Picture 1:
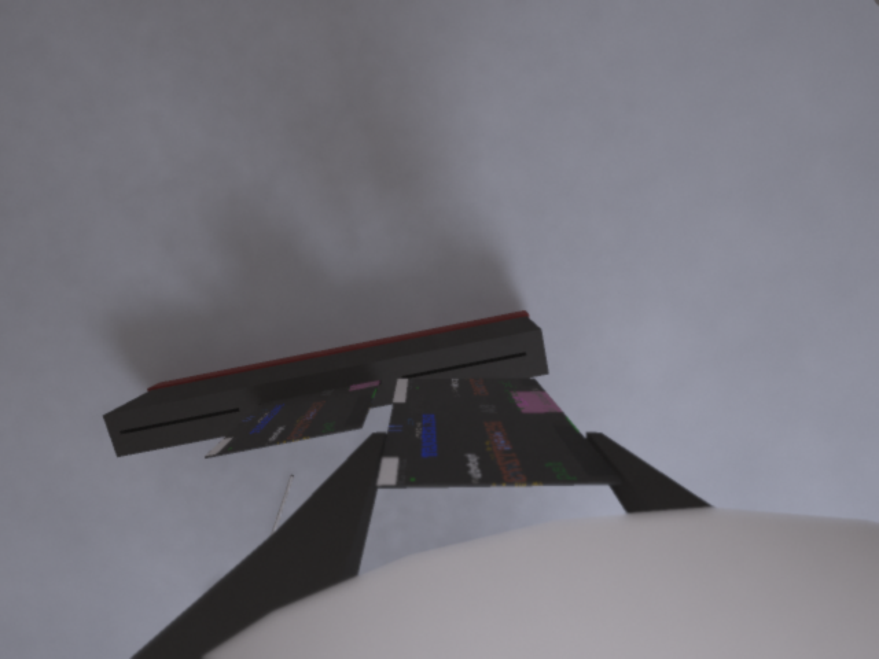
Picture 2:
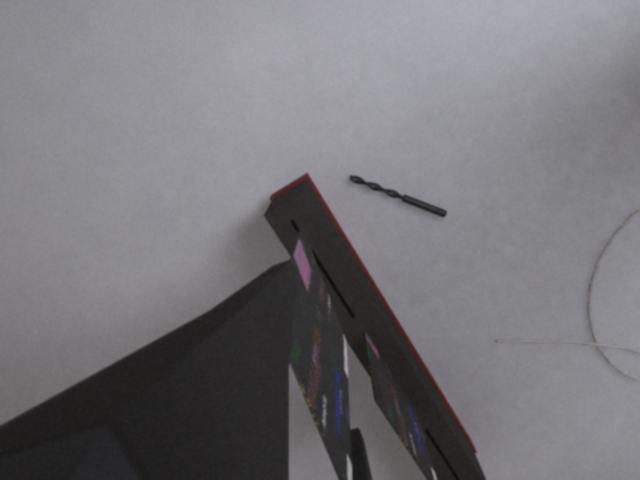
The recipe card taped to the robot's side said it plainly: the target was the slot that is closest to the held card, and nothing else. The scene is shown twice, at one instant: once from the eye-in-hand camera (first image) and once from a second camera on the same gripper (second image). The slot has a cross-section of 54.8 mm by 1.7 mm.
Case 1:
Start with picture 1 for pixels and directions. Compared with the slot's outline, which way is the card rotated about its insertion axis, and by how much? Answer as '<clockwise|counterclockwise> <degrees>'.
clockwise 11

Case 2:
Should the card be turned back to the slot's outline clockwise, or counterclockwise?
counterclockwise

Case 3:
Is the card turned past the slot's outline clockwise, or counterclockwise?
clockwise

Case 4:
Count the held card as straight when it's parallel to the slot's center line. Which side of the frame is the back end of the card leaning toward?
Right

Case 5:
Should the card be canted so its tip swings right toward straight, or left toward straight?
Right

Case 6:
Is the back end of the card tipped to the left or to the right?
right
